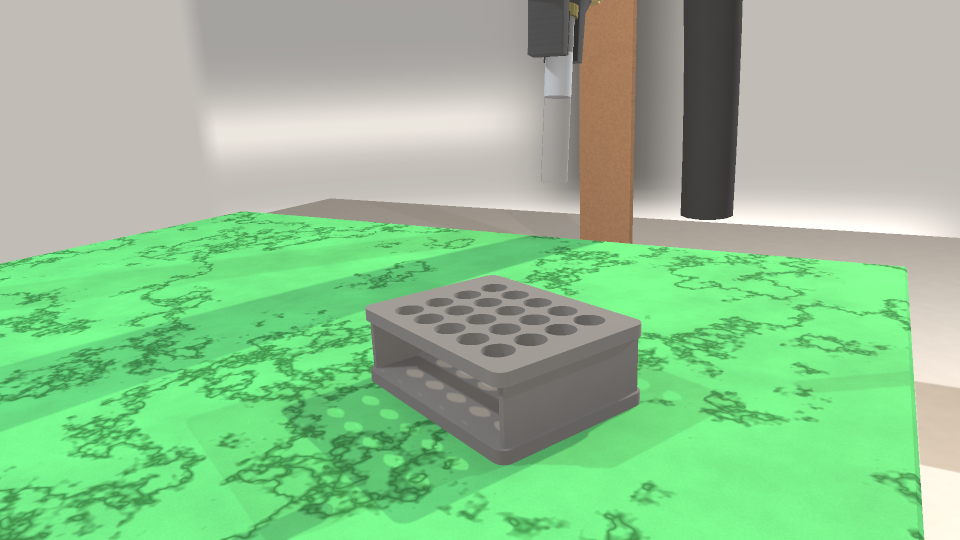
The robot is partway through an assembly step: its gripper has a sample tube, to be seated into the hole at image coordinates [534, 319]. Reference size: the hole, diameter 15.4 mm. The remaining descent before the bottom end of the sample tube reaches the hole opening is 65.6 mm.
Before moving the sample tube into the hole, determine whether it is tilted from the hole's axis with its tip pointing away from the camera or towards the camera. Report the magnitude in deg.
8° towards

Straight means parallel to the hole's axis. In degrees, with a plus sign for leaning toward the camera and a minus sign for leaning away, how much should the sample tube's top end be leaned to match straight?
+8°

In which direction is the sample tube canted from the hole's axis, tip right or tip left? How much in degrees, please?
3° left

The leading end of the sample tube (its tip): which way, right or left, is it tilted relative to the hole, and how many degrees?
Left, 3°
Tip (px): (553, 183)
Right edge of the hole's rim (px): (550, 319)
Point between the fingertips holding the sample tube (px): (555, 59)
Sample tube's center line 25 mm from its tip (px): (556, 128)
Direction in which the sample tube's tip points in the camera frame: [-0.03, 0.99, 0.13]
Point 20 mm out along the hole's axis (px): (533, 280)
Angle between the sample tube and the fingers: 0°
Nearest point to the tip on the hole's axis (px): (531, 184)
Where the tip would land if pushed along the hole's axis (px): (555, 316)
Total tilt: 9°
